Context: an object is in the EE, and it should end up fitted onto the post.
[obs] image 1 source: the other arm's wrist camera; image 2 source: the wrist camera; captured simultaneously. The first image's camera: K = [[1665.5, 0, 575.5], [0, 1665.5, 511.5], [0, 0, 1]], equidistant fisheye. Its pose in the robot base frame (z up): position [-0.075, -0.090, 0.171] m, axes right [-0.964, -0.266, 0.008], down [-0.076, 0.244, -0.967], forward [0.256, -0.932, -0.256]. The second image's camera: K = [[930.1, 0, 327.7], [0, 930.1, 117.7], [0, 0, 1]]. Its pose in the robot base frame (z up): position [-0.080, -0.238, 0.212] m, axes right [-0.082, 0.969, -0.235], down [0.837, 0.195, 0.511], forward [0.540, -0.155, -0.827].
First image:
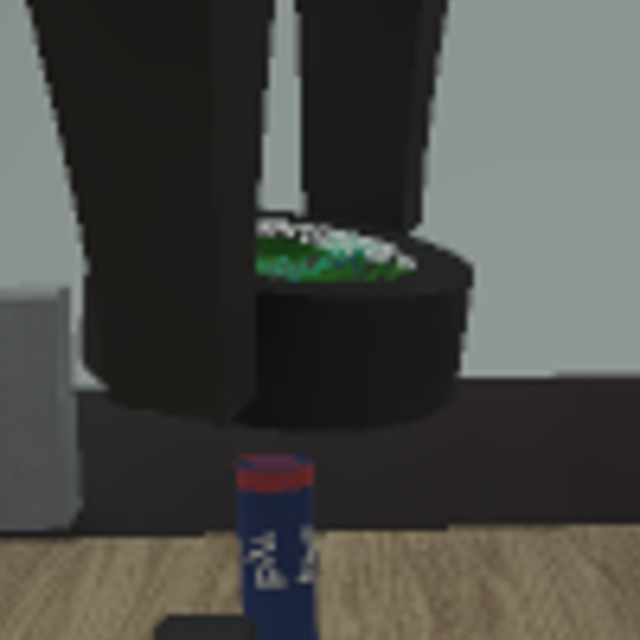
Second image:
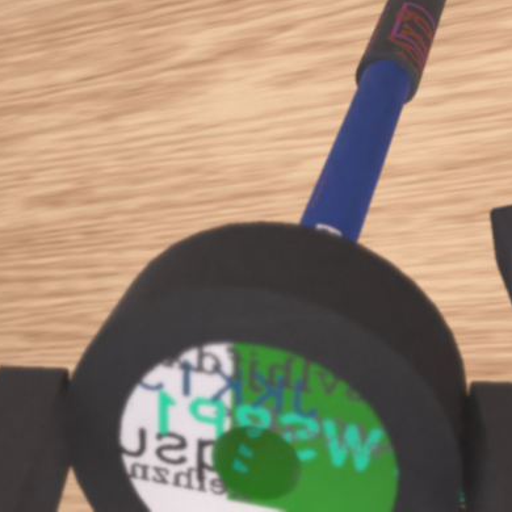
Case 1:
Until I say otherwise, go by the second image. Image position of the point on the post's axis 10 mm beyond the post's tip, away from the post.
(274, 373)
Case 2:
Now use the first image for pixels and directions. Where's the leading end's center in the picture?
(268, 372)
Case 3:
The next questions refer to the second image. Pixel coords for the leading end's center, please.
(285, 377)
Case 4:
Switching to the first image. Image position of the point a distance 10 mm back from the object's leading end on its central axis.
(278, 284)
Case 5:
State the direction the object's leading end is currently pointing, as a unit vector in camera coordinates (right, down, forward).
[-0.16, 0.93, 0.34]
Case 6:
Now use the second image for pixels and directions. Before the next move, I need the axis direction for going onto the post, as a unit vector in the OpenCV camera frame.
[0.24, -0.51, 0.83]
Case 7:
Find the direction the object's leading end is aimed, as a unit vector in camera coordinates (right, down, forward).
[0.18, -0.37, 0.91]
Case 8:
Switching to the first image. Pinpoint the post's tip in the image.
(273, 462)
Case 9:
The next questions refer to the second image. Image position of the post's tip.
(296, 314)
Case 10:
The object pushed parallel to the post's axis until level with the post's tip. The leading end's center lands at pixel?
(308, 315)
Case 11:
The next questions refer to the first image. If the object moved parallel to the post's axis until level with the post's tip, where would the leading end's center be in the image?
(271, 465)
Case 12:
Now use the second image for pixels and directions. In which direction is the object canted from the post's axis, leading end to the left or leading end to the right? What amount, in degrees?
Left, 0.6°
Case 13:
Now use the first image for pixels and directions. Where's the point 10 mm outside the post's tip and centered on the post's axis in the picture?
(270, 375)
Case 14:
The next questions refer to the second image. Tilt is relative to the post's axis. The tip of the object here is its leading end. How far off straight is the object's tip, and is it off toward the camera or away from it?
10.0°, away from the camera
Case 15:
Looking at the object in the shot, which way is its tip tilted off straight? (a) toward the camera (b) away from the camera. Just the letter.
b
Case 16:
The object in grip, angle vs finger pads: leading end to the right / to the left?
Right
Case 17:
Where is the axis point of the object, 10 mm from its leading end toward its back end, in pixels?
(265, 436)
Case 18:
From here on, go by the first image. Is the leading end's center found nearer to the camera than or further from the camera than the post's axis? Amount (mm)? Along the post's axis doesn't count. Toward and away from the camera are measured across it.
Nearer, 2 mm
